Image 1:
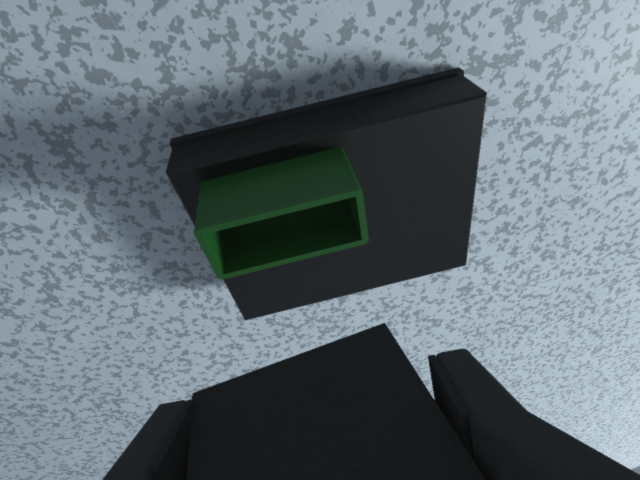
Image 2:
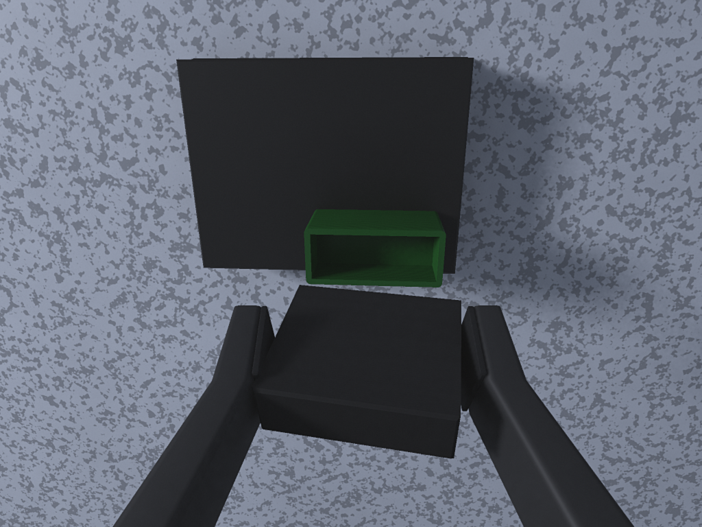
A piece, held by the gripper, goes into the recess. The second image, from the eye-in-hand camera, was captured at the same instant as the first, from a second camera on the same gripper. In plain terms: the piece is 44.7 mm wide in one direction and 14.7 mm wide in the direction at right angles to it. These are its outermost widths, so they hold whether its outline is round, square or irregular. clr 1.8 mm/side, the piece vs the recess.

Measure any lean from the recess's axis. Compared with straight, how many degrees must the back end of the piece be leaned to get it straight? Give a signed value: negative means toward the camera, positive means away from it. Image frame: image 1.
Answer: +14°
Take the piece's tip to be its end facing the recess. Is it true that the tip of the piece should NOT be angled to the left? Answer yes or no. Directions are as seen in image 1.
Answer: yes
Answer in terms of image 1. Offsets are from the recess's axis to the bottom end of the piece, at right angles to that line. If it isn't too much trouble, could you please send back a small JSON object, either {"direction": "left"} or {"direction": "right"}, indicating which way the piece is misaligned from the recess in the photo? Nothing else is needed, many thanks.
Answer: {"direction": "left"}
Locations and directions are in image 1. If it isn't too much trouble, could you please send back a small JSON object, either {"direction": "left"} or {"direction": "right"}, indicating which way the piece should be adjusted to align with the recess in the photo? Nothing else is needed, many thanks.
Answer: {"direction": "right"}
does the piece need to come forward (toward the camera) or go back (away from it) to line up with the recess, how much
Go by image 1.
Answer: forward, 3 mm
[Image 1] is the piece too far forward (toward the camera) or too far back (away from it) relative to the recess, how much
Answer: too far back, 3 mm
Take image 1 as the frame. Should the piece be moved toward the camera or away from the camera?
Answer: toward the camera
